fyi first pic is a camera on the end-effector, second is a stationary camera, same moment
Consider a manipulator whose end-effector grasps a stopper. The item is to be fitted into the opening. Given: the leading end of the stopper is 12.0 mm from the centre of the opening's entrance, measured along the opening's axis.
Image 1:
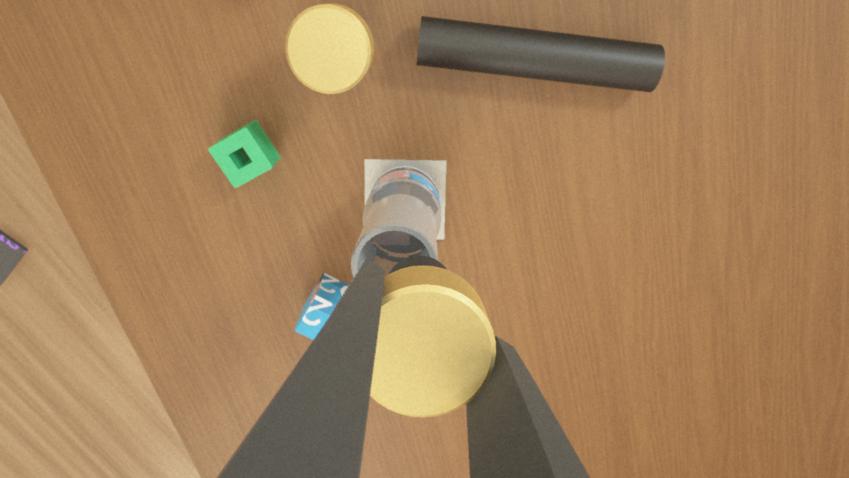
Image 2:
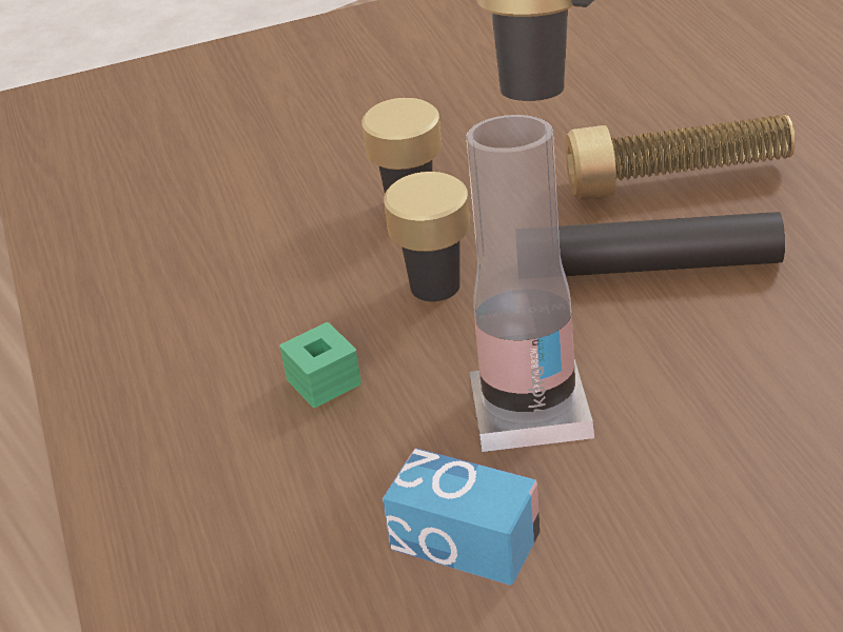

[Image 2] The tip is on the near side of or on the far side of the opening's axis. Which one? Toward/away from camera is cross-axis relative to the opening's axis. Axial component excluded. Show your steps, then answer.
Image 2: tip at (532, 89), opening at (509, 132)
Image 1: tip at (419, 288), opening at (394, 266)
Let g be the gap along the axis, d the offset away from image 2's camera, and s the offset to the right in image 2
s ≈ 6.7 mm
In image 2 it looks 10.7 mm out along the axis: 0.91 g + 0.41 d = 10.7
In image 1 it looks 4.2 mm out along the axis: 0.32 g - 0.95 d - 0.04 s = 4.2
Solving: g = 12.0 mm, d = -0.6 mm
Final answer: near side
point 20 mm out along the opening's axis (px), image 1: (390, 294)
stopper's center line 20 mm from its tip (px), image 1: (421, 319)
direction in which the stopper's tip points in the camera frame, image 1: [-0.04, -0.25, 0.97]
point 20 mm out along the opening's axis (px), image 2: (504, 61)
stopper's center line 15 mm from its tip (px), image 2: (530, 34)
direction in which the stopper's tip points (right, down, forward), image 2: [0.07, 0.86, 0.50]
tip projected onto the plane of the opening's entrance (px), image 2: (534, 131)
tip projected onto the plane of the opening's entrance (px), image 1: (419, 272)
